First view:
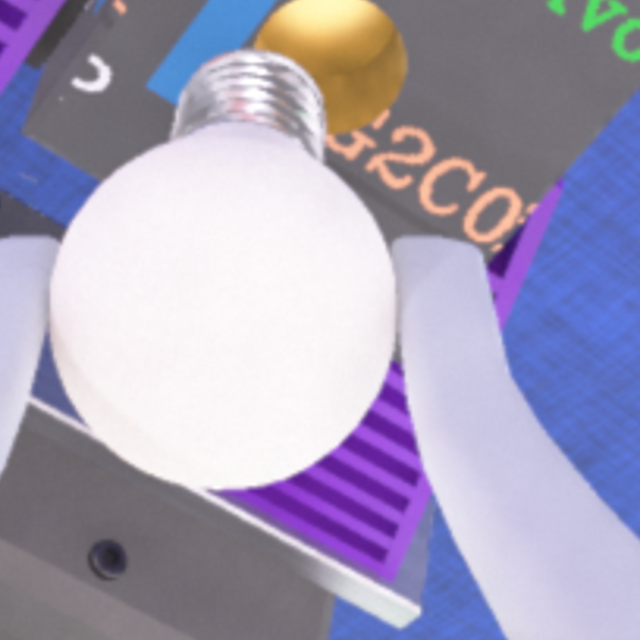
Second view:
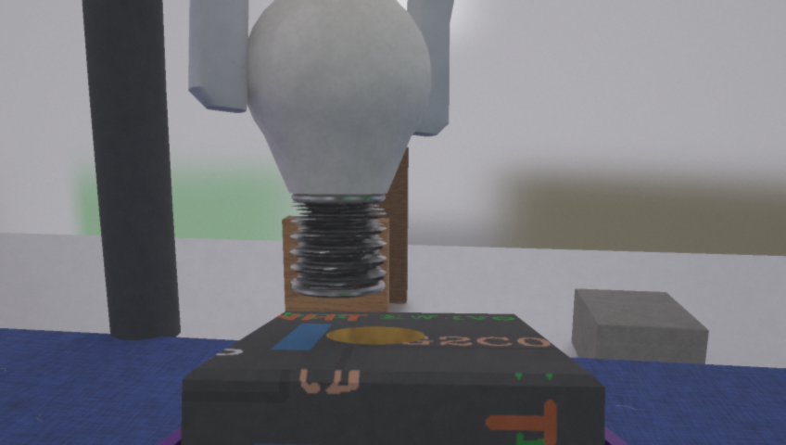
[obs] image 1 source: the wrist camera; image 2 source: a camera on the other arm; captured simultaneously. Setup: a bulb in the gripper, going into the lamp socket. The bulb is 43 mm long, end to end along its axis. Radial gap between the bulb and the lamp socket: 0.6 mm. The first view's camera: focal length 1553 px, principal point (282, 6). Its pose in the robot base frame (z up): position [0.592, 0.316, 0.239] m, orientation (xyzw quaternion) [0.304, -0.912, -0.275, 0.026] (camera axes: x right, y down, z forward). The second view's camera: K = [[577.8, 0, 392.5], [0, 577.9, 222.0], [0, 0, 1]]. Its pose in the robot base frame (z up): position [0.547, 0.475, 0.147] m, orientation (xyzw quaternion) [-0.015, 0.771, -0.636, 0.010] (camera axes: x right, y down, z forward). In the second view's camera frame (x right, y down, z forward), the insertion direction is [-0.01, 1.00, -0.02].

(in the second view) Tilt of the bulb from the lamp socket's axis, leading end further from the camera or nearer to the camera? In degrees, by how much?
further, 5°
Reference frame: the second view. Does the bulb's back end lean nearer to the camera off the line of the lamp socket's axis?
yes
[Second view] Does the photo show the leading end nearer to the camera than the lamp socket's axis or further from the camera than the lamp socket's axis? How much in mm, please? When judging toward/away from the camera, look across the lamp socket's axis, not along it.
nearer, 4.9 mm
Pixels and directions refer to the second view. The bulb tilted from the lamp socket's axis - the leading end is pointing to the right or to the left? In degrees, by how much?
right, 1°
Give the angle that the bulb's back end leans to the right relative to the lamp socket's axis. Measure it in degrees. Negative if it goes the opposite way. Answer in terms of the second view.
-1
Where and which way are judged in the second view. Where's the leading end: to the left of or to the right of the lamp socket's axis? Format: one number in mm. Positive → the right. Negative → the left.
-5.6
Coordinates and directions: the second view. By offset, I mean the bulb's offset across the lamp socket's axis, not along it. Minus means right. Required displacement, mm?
-5.6 mm
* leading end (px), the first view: (253, 111)
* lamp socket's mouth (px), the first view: (329, 64)
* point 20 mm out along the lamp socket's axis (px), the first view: (335, 159)
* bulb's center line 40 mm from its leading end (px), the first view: (211, 392)
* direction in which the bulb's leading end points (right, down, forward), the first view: [0.06, -0.44, 0.90]
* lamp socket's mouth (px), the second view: (375, 334)
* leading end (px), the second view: (338, 289)
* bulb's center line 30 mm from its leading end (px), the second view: (338, 79)
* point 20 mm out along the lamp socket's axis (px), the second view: (377, 205)
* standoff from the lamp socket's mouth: 7.5 mm
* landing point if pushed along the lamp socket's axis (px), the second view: (338, 340)
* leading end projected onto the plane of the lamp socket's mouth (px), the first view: (254, 78)
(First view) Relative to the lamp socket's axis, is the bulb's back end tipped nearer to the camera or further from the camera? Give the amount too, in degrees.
further, 4°
